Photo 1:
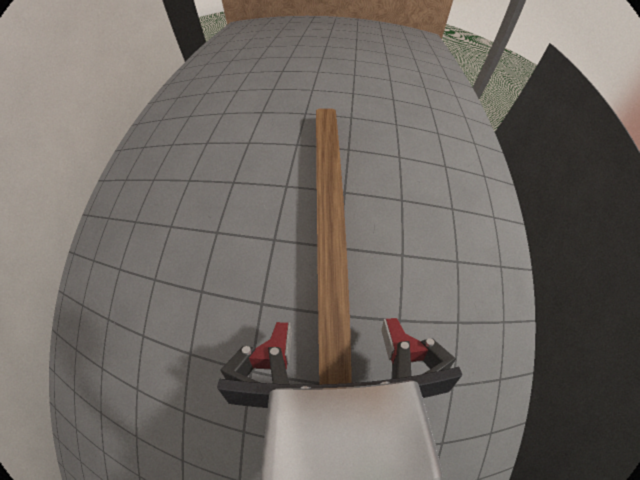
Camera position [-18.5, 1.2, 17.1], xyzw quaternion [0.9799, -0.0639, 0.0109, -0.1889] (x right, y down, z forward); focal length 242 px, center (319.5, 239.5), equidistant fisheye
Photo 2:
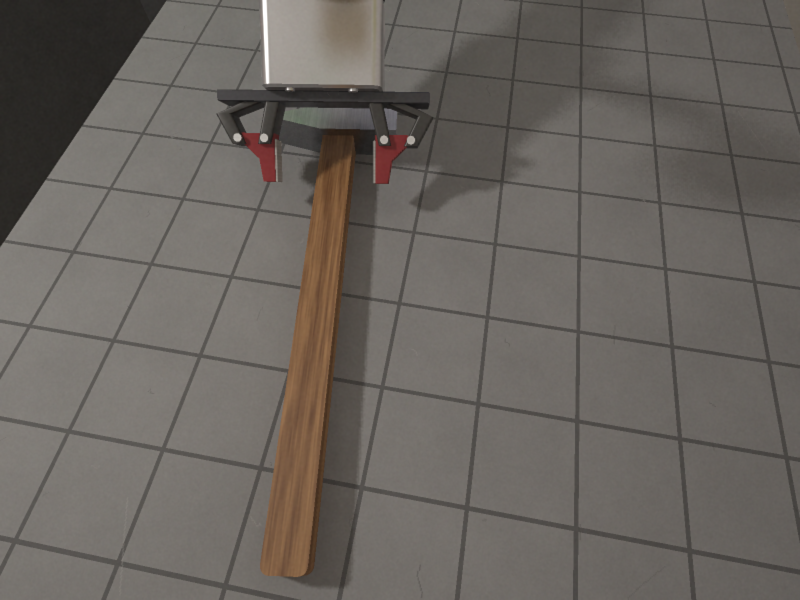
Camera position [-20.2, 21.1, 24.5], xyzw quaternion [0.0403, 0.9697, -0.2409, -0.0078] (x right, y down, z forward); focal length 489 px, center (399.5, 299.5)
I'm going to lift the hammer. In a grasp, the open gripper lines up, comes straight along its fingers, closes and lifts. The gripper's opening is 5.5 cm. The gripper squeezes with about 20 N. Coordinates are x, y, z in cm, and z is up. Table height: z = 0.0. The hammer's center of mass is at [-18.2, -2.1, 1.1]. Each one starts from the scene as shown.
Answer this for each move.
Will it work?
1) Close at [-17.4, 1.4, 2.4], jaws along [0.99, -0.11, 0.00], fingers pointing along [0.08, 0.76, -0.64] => No.
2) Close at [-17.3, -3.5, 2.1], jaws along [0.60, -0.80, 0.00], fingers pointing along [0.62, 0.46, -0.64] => No.
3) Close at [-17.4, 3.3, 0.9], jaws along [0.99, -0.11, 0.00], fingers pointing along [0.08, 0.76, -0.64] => Yes.
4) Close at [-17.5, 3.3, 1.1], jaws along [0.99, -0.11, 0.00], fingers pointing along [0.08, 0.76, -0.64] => Yes.
